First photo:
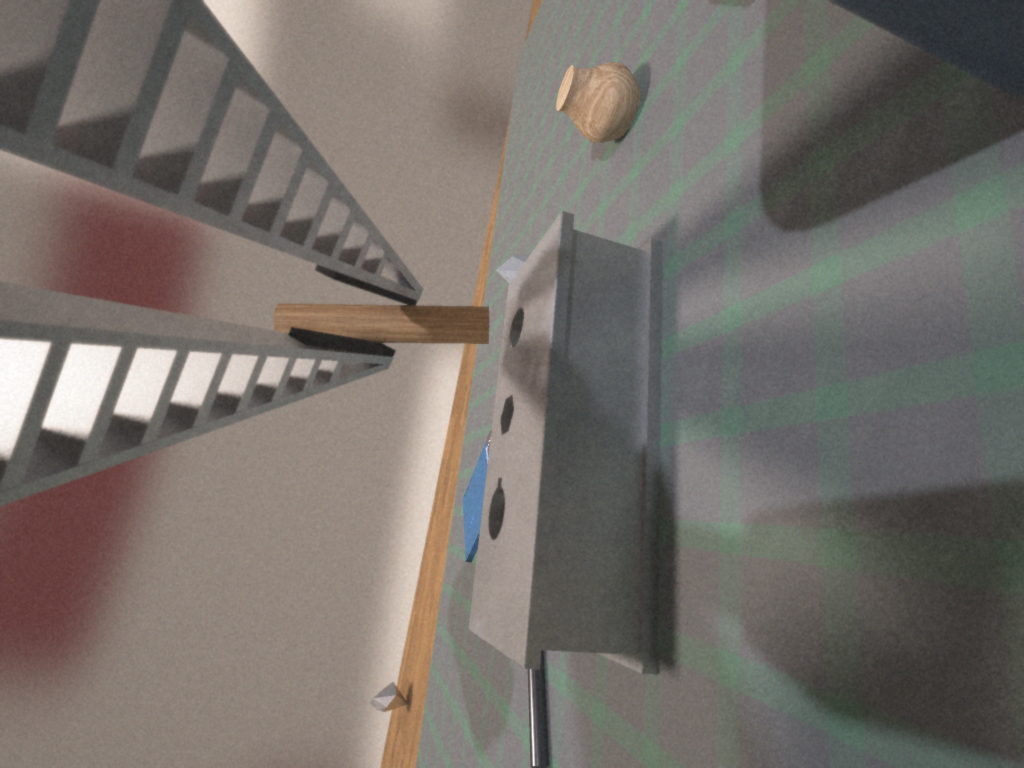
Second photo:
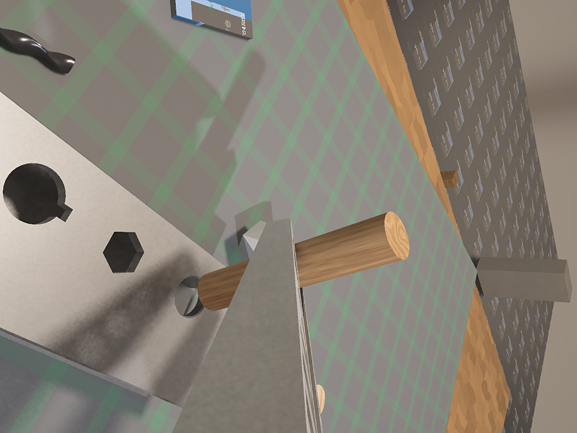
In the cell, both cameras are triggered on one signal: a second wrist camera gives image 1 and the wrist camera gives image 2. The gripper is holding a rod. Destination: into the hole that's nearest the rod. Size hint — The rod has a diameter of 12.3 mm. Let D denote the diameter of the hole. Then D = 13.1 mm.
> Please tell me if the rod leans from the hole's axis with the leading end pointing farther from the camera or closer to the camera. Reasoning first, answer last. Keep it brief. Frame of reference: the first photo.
If it were straight, the rod would be seen about 78° from end-on
It's seen about 88° from end-on
Its back end leans 88 - 78 = 10° farther from the camera, so its leading end points closer to the camera
So: Closer
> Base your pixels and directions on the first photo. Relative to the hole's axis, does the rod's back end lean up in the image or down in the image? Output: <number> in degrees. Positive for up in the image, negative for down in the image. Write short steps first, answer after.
Leading end at (488, 325)
50 mm back along its center line: (333, 323)
If it were straight, that would be at (331, 288)
The difference has a component of 34.4 px down in the image
At about 3.2 px/mm, that's 34.4 / 3.2 = 10.7 mm
Its back end leans asin(10.7 / 50) = 12° that way, so its leading end points up in the image
So: -12
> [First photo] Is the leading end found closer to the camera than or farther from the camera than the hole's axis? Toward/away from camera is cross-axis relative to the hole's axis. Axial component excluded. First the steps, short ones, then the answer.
The first photo: leading end at (488, 325), hole at (516, 327)
The second photo: leading end at (212, 291), hole at (191, 296)
Let g be the gap along the axis, d the offset away from the first photo's camera, and s the offset downward in the first photo
s ≈ 1.3 mm
In the first photo it looks 9.1 mm out along the axis: 0.96 g + 0.26 d = 9.1
In the second photo it looks -2.4 mm across the axis (down is positive): -0.71 d - 0.71 s = -2.4
Solving: g = 8.9 mm, d = 2.1 mm
So: Farther
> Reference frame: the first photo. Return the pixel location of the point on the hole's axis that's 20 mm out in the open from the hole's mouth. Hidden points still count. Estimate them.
(457, 313)
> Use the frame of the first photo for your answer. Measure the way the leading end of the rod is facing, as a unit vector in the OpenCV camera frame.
[1.00, 0.00, 0.07]
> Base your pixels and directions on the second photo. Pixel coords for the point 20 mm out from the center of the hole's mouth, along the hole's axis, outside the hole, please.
(234, 302)
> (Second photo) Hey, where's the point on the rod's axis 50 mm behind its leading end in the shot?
(340, 252)
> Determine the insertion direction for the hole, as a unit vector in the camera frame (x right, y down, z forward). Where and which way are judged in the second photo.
[-0.78, 0.02, 0.62]
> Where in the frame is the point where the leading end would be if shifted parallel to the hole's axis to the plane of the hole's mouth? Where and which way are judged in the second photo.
(193, 289)
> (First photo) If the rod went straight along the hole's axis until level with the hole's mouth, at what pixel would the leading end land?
(513, 331)
